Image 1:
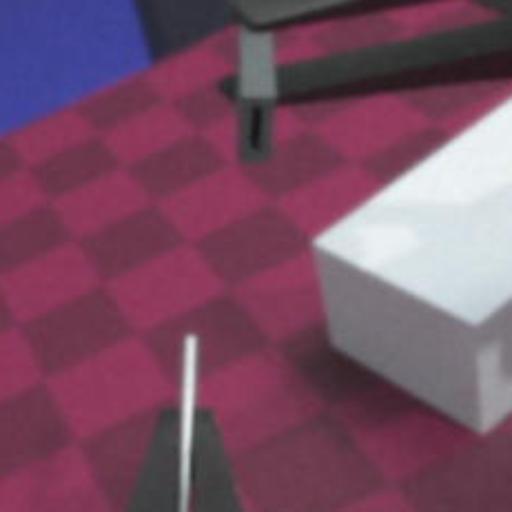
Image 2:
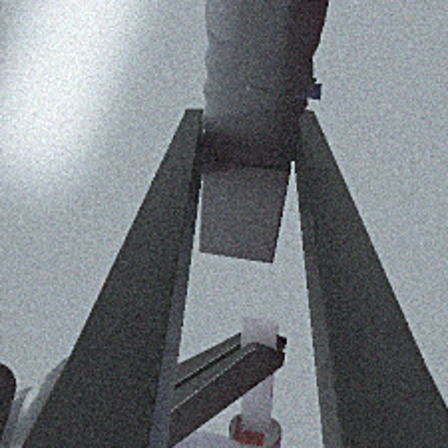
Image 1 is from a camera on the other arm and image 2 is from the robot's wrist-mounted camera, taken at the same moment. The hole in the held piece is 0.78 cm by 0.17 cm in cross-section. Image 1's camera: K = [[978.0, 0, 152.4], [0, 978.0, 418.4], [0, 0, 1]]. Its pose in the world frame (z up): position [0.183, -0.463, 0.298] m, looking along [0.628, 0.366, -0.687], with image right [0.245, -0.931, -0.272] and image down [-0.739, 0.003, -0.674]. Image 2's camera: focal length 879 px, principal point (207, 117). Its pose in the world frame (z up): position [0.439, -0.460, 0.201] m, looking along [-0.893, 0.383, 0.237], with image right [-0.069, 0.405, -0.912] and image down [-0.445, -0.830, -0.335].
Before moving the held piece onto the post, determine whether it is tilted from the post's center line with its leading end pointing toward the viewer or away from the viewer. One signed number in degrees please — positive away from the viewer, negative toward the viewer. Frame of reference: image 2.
0
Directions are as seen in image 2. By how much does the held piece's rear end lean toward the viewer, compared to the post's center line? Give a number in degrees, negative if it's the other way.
0
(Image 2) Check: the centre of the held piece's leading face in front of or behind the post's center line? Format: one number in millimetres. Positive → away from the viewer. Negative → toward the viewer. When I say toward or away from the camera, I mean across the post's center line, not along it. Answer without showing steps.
-8
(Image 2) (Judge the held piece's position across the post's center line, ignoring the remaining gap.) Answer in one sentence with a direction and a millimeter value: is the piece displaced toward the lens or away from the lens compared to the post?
It is displaced 8 mm toward the lens.
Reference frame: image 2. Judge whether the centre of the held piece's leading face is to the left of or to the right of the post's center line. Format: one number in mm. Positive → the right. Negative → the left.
-4
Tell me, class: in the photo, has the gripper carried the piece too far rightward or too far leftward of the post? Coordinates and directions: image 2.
It has carried it too far leftward.
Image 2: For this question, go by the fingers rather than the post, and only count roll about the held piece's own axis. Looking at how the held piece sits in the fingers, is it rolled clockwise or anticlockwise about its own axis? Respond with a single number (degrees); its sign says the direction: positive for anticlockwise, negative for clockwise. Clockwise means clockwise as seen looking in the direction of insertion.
-7
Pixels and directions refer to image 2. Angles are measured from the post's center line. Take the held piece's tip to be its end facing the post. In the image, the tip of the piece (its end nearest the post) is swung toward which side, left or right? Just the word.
left
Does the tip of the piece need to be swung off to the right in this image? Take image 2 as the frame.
Yes.
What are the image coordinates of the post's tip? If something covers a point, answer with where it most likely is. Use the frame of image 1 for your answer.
(190, 357)
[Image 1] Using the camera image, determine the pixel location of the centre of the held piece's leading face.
(255, 130)
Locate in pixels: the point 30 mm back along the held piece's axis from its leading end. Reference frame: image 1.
(252, 42)
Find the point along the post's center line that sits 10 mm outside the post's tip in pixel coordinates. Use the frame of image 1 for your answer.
(192, 303)
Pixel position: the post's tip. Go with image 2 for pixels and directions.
(260, 321)
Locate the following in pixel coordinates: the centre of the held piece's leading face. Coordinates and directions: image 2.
(237, 243)
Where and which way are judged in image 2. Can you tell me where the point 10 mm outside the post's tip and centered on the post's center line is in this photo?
(261, 299)
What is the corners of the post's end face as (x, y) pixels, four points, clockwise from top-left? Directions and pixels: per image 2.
(242, 316), (278, 321), (278, 326), (241, 321)
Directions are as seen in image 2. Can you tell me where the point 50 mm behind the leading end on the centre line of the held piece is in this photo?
(265, 13)
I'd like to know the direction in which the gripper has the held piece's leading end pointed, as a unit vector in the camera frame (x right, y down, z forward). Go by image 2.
[-0.03, 0.60, 0.80]
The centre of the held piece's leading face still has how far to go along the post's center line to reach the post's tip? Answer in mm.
45 mm
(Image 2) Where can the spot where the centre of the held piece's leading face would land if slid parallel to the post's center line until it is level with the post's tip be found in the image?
(238, 359)
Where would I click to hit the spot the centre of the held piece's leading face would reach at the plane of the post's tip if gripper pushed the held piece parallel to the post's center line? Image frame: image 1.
(260, 341)
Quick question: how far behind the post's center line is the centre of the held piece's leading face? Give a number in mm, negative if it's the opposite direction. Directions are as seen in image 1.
-3
